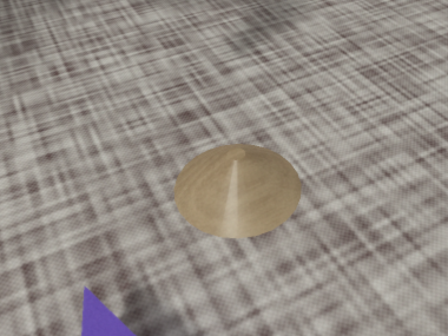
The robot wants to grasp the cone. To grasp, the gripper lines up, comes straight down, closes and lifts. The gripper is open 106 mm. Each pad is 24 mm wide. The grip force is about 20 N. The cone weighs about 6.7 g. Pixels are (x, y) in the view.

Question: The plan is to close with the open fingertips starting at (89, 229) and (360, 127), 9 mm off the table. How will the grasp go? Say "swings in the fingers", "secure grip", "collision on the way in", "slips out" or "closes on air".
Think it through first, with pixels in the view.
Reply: Way in: clear.
The fingers overlap it by 8 mm from their tips.
They meet a corner or a slope.
That's too steep for friction to hold.
Answer: slips out
